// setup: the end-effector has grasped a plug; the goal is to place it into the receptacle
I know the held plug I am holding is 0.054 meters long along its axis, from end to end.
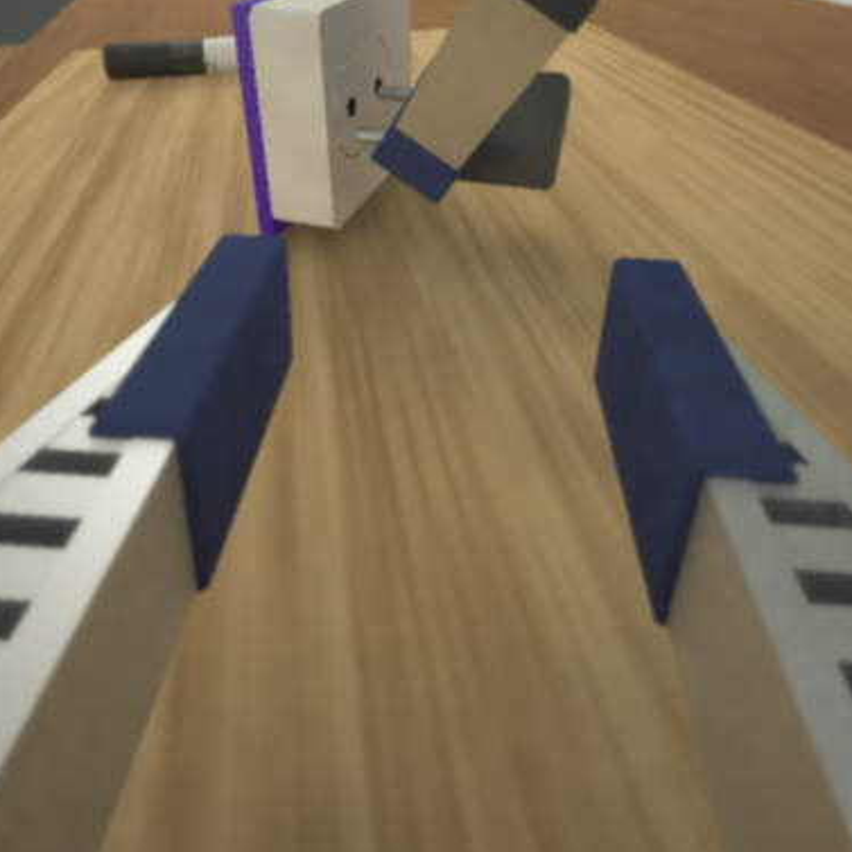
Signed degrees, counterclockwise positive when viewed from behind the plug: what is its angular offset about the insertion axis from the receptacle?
+19

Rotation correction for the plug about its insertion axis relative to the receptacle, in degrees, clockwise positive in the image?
+19

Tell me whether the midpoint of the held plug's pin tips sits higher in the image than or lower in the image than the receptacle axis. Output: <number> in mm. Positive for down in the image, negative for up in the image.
+4.6

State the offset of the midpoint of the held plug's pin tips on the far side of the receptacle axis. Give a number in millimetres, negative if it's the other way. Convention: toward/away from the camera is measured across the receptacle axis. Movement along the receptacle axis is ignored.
-4.8

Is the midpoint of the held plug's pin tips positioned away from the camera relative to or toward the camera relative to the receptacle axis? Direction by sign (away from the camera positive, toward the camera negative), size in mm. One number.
-4.8

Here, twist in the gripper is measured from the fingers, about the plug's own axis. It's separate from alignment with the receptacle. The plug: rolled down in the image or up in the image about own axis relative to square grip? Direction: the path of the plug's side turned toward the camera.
Down

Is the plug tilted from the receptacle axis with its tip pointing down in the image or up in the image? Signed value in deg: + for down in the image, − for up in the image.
+1

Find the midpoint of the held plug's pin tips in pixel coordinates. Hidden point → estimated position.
(368, 113)

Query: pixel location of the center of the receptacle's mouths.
(365, 96)

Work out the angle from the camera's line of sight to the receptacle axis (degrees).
67 degrees

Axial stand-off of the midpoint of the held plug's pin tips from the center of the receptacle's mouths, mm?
3.5 mm

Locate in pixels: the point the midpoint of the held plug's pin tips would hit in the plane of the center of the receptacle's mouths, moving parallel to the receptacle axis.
(357, 111)
